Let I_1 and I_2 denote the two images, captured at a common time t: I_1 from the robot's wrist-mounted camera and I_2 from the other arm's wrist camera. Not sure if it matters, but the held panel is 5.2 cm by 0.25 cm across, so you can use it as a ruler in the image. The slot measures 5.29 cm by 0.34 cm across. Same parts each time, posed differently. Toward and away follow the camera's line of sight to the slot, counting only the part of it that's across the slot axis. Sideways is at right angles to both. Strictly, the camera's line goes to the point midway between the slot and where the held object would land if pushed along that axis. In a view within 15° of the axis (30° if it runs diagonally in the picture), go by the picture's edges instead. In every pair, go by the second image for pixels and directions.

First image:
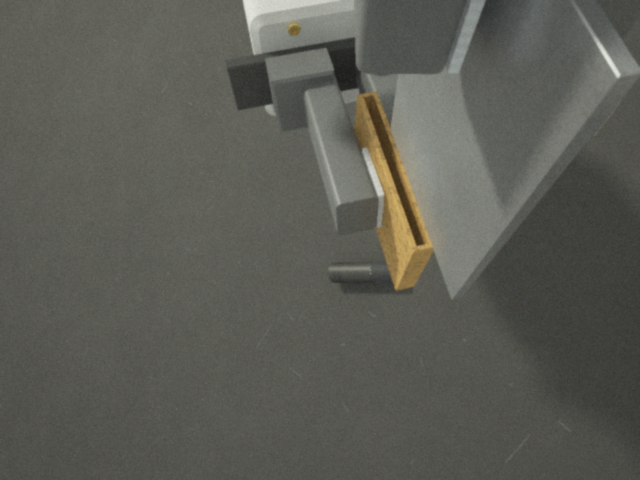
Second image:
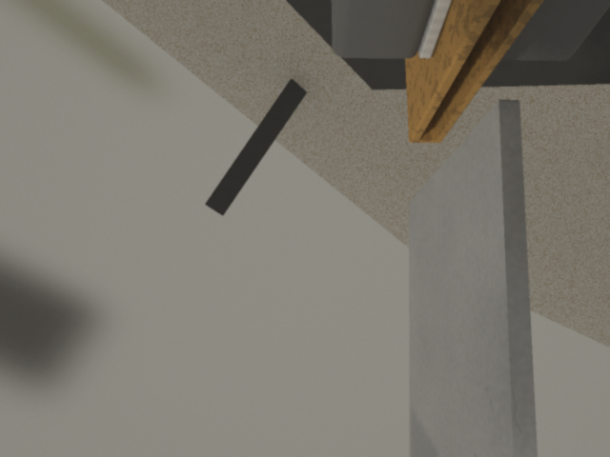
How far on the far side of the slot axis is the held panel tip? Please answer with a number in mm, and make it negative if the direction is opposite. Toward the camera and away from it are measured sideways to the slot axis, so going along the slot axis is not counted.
18.4
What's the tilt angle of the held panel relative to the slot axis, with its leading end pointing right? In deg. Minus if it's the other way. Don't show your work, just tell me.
2
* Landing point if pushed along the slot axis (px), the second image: [444, 124]
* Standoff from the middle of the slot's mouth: 7.9 mm

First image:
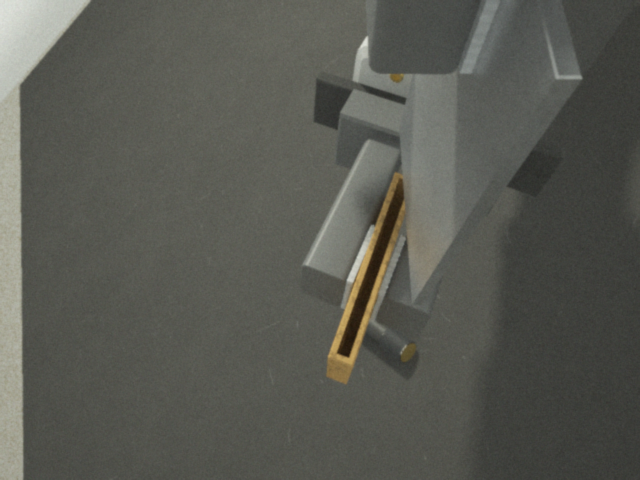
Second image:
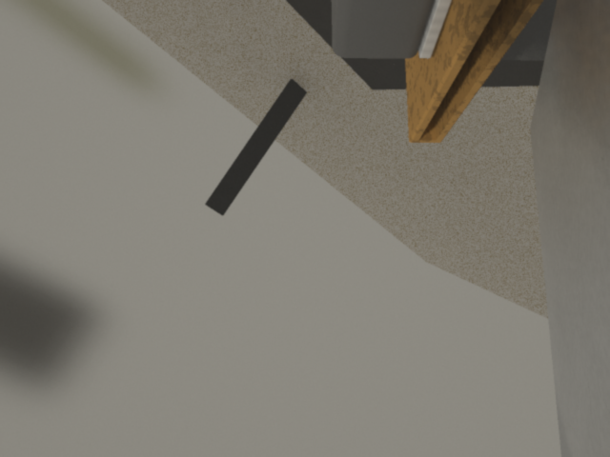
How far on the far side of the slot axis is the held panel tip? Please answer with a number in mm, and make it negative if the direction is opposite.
-12.1
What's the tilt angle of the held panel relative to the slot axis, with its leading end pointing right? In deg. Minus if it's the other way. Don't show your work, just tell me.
0
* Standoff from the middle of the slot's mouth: 4.5 mm
